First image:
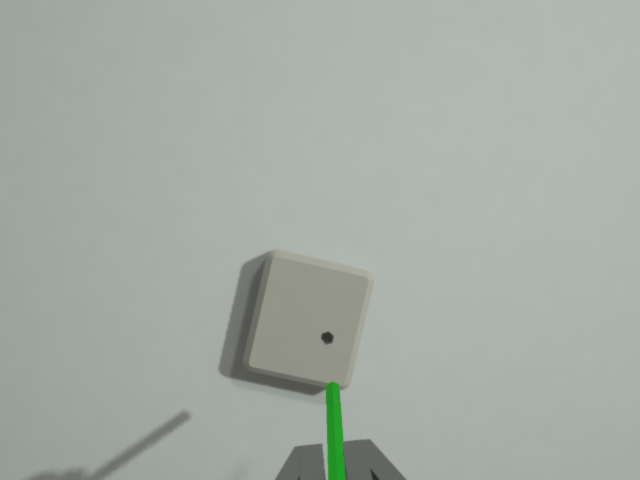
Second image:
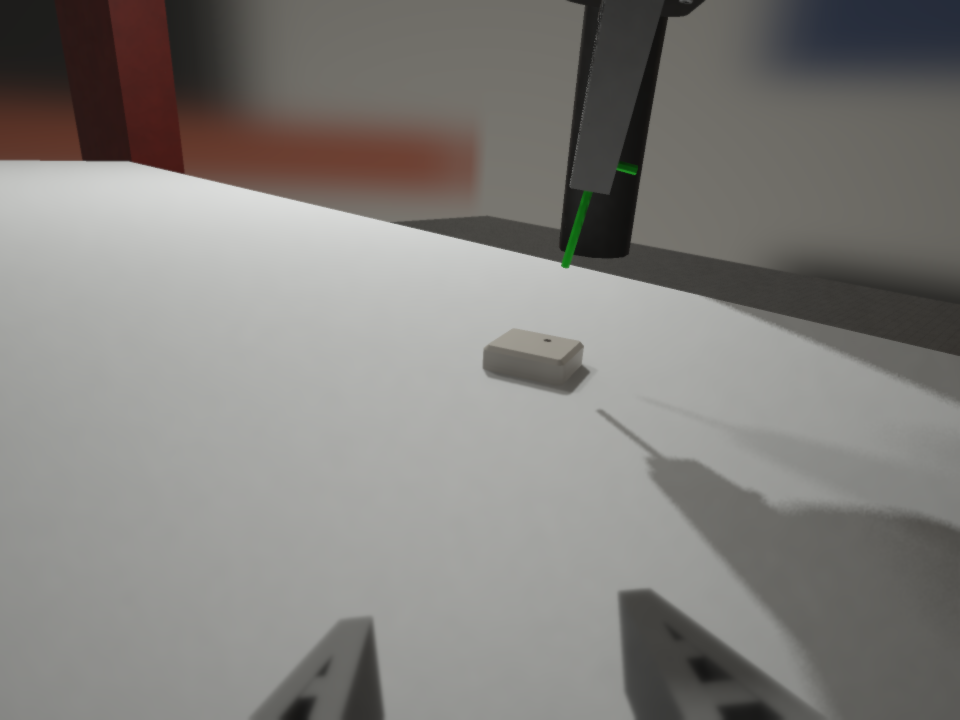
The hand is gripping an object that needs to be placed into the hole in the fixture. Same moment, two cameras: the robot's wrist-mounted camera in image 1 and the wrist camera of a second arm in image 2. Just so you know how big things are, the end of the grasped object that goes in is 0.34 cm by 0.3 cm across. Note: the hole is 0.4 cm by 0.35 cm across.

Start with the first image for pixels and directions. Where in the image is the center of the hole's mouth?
(327, 338)
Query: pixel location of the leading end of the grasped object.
(332, 387)
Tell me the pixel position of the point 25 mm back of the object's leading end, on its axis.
(336, 459)
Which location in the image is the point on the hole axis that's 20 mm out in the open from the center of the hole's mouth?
(332, 355)
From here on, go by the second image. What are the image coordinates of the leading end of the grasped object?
(564, 267)
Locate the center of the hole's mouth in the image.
(547, 340)
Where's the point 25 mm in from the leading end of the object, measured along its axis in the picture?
(583, 206)
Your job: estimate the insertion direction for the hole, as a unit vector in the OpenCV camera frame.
[-0.06, 0.93, 0.36]
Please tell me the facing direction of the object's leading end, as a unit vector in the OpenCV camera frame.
[-0.23, 0.87, 0.44]
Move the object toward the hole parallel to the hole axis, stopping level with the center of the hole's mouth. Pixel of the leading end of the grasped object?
(556, 342)
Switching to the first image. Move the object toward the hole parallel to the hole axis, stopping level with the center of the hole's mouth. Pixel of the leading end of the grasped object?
(324, 352)
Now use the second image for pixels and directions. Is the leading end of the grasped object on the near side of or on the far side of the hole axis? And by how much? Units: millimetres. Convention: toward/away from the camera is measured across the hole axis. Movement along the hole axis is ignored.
Near side, 1 mm
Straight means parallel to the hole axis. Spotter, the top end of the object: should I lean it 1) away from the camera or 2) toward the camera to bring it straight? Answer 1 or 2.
1
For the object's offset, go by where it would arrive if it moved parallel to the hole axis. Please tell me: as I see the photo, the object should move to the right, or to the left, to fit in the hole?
To the left
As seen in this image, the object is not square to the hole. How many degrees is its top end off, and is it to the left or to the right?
11 degrees, to the right
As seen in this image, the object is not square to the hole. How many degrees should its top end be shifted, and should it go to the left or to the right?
11 degrees, to the left
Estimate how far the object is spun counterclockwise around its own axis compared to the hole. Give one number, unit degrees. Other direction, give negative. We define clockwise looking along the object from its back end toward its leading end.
18
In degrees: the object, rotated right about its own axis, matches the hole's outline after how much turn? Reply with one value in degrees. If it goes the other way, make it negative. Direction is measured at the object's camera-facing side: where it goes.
-18
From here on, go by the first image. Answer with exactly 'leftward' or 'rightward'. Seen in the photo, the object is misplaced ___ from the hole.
leftward
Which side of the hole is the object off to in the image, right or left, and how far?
Left, 1 mm
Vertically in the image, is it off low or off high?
Low
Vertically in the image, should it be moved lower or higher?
Higher
